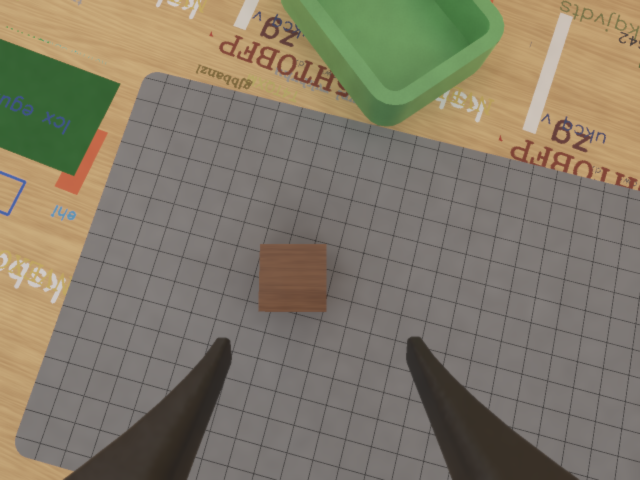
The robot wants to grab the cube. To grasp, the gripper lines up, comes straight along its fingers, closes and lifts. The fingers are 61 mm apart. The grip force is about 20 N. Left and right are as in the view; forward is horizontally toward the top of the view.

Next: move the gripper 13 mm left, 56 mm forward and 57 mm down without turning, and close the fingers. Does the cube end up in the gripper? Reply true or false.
false

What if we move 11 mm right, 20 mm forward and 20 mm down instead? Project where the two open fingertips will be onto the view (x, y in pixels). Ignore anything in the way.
[270, 290] and [419, 290]

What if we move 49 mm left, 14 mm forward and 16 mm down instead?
[117, 306] and [272, 305]

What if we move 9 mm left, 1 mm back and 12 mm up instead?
[192, 357] and [385, 356]

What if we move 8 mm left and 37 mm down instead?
[233, 337] and [370, 336]
